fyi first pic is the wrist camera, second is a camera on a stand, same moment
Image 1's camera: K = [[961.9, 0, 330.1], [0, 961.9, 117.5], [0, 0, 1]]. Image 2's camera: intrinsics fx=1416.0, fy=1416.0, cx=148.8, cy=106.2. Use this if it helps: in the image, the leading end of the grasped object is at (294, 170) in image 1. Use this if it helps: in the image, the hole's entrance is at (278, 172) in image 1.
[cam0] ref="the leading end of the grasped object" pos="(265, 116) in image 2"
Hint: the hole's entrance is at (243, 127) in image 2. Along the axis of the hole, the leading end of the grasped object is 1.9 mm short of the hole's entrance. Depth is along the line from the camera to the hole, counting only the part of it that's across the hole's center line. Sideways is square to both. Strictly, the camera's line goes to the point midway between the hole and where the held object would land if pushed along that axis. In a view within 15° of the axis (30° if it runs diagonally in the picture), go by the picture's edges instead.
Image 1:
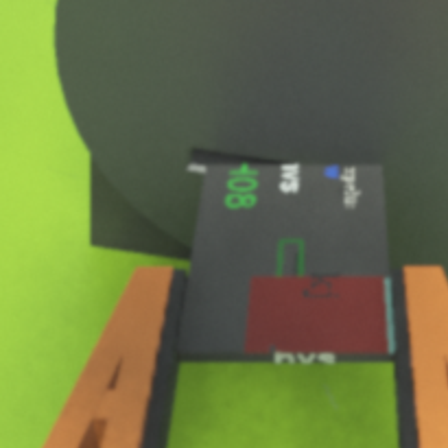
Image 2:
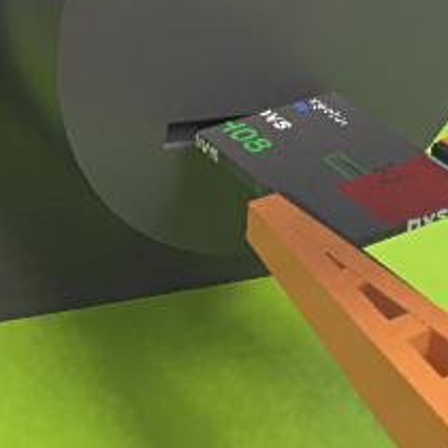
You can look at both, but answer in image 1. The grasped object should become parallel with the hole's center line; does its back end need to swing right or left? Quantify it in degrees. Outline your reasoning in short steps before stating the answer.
Leading end at (294, 170)
30 mm back along its center line: (286, 343)
If it were straight, that would be at (267, 337)
The difference has a component of 19.4 px right
At about 8.93 px/mm, that's 19.4 / 8.93 = 2.2 mm
Its back end leans asin(2.2 / 30) = 4° that way, so its leading end points left
=> Left, 4°
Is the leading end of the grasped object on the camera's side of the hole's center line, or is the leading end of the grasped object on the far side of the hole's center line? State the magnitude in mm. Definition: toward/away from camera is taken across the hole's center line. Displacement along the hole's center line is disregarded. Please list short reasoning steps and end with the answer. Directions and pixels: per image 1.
Image 1: leading end at (294, 170), hole at (278, 172)
Image 2: leading end at (265, 116), hole at (243, 127)
Let g be the gap along the axis, d the offset away from image 1's camera, and s the offset to the right in image 1
s ≈ 2.1 mm
In image 1 it looks -0.6 mm out along the axis: 0.63 g + 0.77 d - 0.01 s = -0.6
In image 2 it looks -3.1 mm across the axis (down is positive): 0.81 d - 0.58 s = -3.1
Solving: g = 1.9 mm, d = -2.3 mm
=> Camera's side, 2.3 mm
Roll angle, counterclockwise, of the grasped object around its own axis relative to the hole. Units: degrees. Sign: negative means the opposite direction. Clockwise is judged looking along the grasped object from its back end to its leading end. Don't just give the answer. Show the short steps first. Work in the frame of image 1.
Across its leading end, its midline runs from (206, 170) to (381, 170)
Matched to the hole, that would run from (206, 161) to (380, 179)
So it's rolled about 8° counterclockwise
=> +8
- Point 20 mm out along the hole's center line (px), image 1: (260, 273)
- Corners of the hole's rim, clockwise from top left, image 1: (191, 150), (368, 177), (364, 193), (190, 166)
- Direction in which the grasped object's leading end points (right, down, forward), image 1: [0.00, -0.60, 0.80]
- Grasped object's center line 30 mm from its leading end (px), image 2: (404, 216)
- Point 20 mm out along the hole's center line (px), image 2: (322, 190)
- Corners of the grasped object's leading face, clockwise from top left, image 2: (195, 131), (332, 90), (331, 103), (195, 144)
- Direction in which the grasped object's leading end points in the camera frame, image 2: [-0.53, -0.42, 0.74]
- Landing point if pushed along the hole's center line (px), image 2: (258, 111)
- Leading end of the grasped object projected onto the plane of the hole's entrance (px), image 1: (295, 161)
